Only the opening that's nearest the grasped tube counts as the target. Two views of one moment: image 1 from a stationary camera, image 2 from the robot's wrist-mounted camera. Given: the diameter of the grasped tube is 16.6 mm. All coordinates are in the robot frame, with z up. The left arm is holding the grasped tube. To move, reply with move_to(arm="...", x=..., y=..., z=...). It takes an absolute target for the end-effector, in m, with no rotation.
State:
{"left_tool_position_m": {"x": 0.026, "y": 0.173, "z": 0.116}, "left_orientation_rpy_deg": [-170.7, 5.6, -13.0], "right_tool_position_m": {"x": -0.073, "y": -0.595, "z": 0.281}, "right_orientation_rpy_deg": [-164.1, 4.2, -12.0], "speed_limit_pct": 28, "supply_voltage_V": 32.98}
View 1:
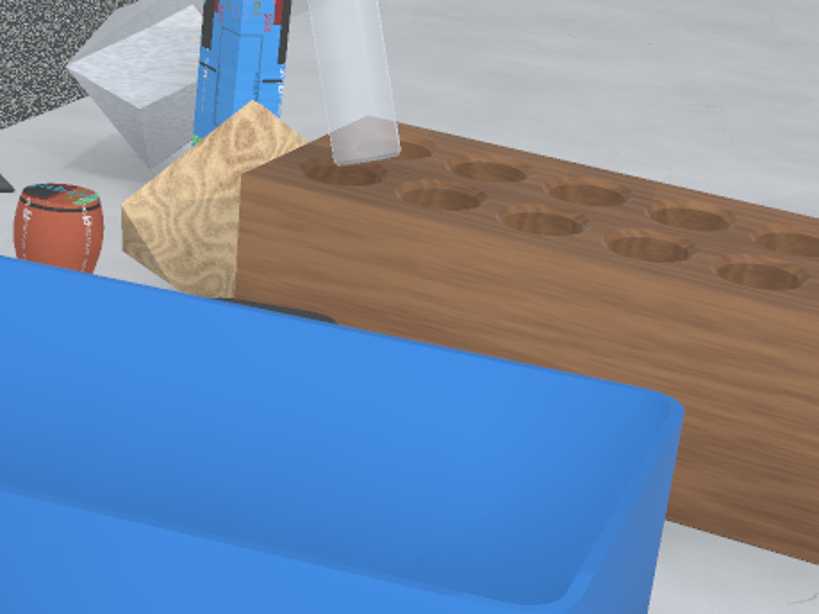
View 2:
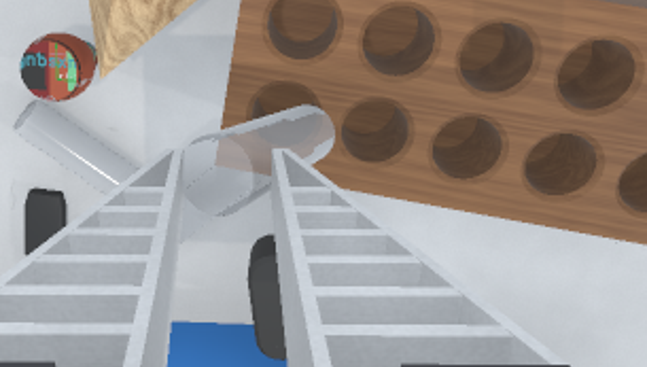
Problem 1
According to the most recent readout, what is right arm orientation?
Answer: [-164.1, 4.2, -12.0]

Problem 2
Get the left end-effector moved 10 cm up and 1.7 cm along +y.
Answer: move_to(arm="left", x=0.026, y=0.190, z=0.216)
